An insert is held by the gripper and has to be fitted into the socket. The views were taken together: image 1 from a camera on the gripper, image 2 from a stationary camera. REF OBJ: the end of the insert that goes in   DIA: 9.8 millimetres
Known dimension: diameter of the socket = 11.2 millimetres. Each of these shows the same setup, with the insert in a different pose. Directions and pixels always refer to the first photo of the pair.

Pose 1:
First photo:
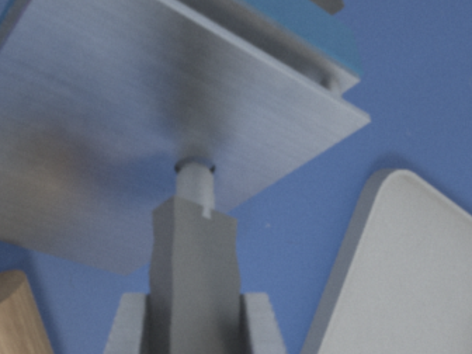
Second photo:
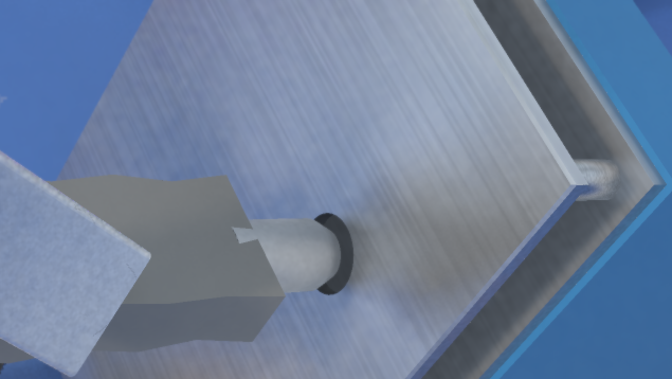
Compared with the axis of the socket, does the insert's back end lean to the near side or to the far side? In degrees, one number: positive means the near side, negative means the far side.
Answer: 0
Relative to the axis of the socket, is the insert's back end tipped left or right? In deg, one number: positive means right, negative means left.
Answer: 0
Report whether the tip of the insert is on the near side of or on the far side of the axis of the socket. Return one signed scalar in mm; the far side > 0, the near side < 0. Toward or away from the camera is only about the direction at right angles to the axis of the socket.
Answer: 0.0
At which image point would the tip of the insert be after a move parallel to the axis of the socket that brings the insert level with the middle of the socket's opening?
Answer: [194, 168]
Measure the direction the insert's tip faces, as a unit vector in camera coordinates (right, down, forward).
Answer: [0.00, -0.80, 0.60]

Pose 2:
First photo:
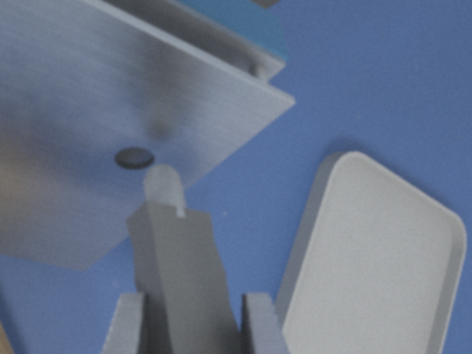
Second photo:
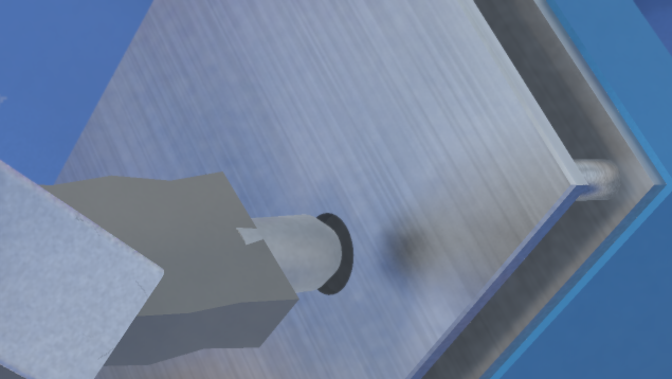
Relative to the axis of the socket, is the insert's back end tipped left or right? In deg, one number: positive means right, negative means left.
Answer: 7
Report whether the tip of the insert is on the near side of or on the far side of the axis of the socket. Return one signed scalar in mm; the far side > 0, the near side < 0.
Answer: -2.8
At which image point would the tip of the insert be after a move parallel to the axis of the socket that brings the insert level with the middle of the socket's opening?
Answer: [159, 152]
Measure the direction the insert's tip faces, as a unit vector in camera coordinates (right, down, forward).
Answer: [-0.20, -0.78, 0.59]
